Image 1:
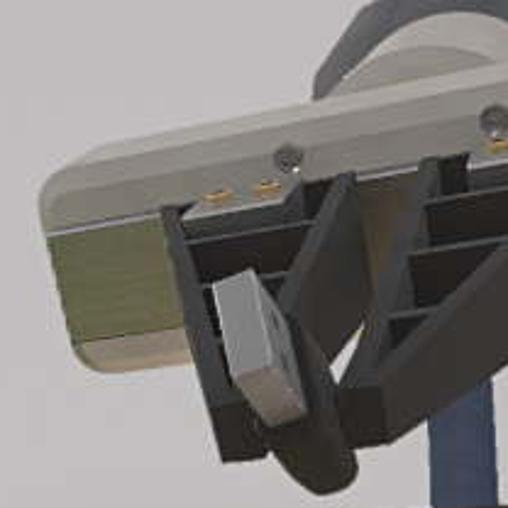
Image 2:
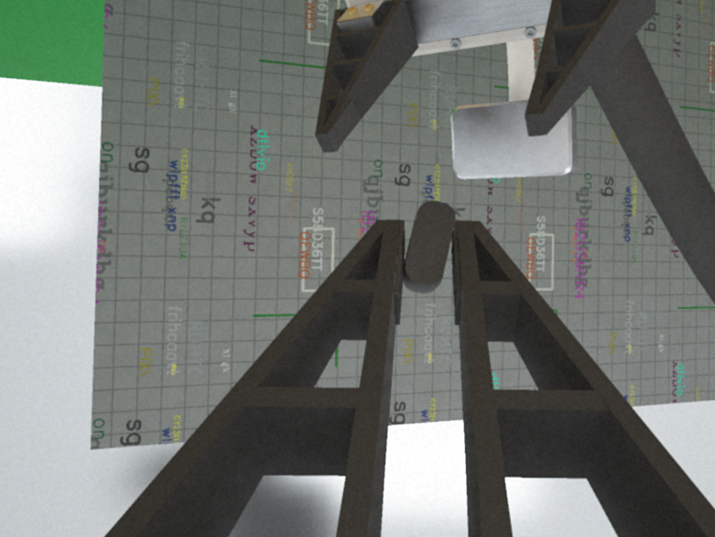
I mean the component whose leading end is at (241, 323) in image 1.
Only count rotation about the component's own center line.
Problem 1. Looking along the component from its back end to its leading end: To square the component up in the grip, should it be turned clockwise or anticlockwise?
anticlockwise
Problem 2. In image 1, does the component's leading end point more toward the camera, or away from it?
toward
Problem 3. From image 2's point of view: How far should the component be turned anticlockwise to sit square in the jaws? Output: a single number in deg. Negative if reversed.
12
